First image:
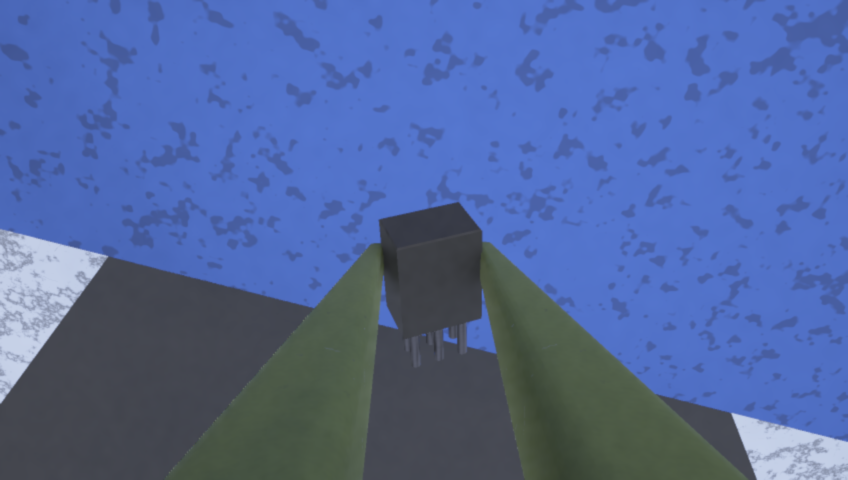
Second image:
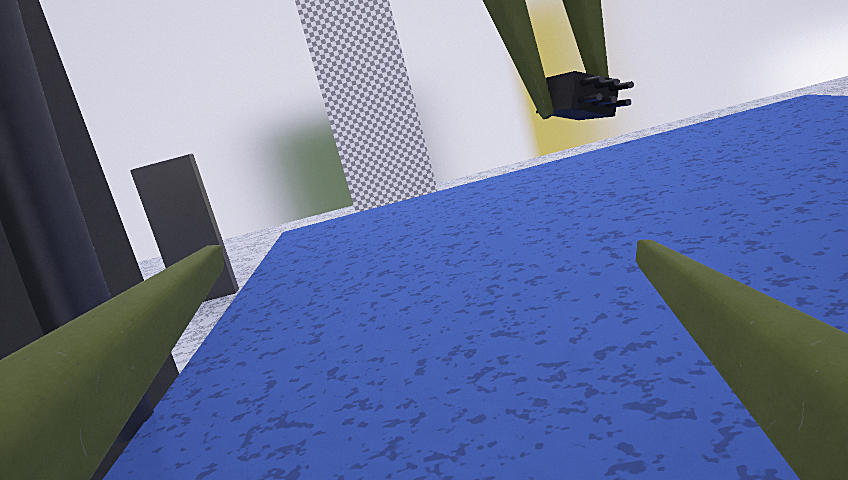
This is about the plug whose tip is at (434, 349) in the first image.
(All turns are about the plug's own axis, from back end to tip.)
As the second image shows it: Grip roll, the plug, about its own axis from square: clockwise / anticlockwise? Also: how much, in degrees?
19° clockwise
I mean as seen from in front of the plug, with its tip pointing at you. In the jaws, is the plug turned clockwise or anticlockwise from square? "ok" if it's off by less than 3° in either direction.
clockwise
